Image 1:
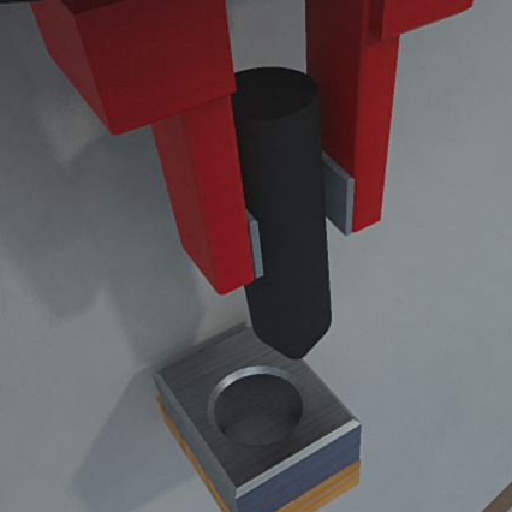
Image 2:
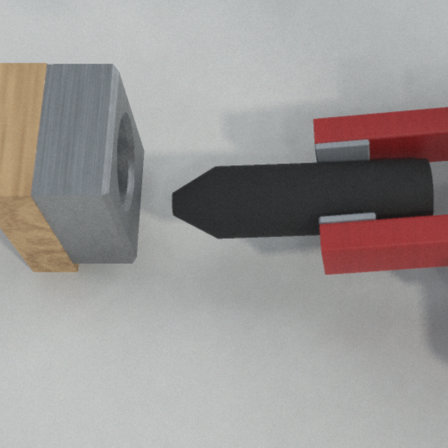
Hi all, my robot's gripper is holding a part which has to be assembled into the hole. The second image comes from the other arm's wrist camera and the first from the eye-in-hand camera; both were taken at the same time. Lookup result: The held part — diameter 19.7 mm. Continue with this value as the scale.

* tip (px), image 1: (296, 350)
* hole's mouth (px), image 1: (257, 404)
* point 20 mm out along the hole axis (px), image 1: (249, 355)
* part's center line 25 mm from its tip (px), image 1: (286, 279)
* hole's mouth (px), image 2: (126, 161)
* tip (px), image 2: (173, 204)
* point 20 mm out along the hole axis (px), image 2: (198, 161)
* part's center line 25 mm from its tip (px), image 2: (265, 200)
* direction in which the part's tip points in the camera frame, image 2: [-1.00, 0.04, 0.00]
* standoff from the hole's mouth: 13.6 mm
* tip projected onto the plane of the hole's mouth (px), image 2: (122, 204)
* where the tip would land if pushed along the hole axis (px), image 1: (298, 383)
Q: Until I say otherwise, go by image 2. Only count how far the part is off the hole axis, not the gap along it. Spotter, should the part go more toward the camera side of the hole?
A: No
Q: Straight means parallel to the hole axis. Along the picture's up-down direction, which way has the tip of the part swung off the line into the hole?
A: Downward
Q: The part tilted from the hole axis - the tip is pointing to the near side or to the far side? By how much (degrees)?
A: 1.3° to the near side
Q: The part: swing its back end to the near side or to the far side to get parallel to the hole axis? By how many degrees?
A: 1.3° to the near side
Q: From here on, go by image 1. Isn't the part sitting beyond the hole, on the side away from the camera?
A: Yes
